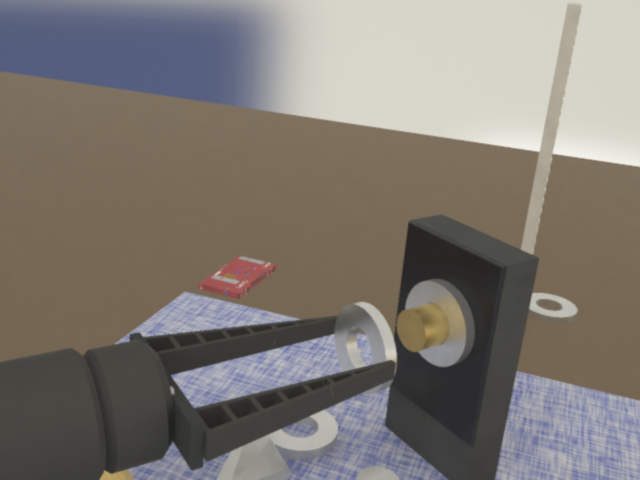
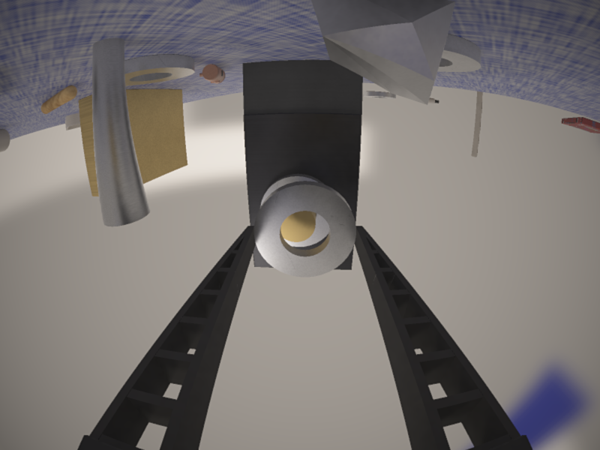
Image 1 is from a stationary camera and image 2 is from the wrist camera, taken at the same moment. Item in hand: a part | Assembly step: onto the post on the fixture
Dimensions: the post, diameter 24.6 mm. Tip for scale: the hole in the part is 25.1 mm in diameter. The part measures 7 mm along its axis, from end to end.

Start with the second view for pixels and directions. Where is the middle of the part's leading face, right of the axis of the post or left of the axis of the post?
Right
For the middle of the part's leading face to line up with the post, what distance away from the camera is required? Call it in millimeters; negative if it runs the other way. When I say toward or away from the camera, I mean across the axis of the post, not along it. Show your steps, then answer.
The second view: leading end at (305, 228), post at (295, 224)
The first view: leading end at (369, 346), post at (410, 330)
Let g be the gap along the axis, d the offset away from the second view's camera, and s the offset to the right in the second view
s ≈ 5.8 mm
In the second view it looks 1.1 mm out along the axis: 0.41 g + 0.91 d - 0.04 s = 1.1
In the first view it looks 24.7 mm out along the axis: 0.78 g - 0.45 d + 0.43 s = 24.7
Solving: g = 23.3 mm, d = -9.0 mm
=> 9.0
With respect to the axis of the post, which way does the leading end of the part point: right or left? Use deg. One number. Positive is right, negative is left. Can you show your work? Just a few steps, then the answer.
Leading end at (305, 228)
10 mm back along its center line: (305, 237)
If it were straight, that would be at (303, 237)
The difference has a component of 1.2 px right
At about 2.08 px/mm, that's 1.2 / 2.08 = 0.6 mm
Its rear end leans asin(0.6 / 10) = 3° that way, so its leading end points left
=> -3
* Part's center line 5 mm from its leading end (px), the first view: (362, 348)
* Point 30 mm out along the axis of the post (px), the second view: (289, 248)
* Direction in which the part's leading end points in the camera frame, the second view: [0.00, -0.42, 0.91]
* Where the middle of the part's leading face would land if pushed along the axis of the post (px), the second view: (307, 212)
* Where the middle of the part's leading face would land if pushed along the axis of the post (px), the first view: (400, 337)
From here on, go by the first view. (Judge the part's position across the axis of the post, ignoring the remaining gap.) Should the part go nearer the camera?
Yes
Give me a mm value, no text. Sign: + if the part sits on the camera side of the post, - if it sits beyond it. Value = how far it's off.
-10.5
